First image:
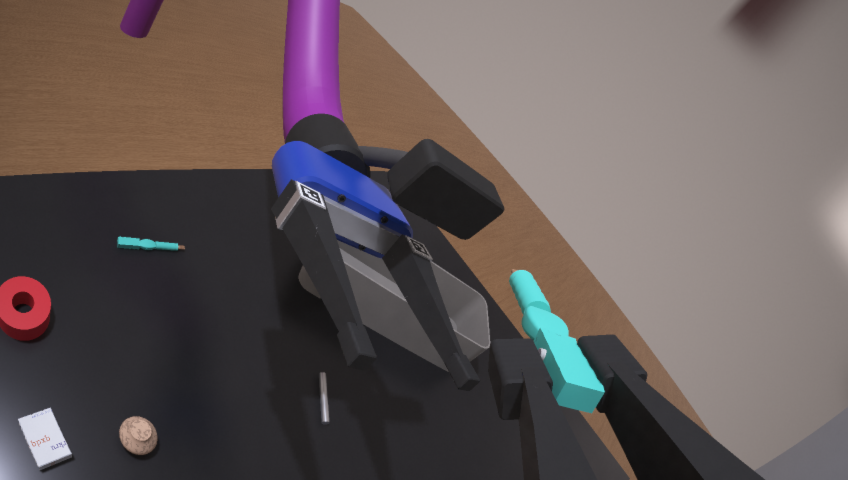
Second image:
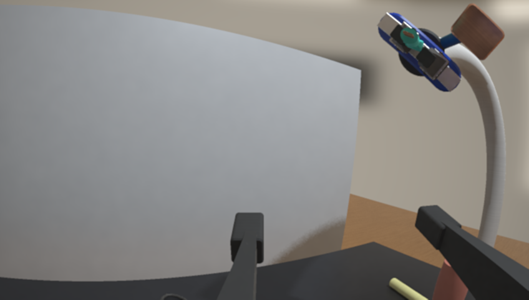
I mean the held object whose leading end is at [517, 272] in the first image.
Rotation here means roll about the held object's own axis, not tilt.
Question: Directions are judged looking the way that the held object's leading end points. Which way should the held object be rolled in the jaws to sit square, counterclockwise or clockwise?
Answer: counterclockwise
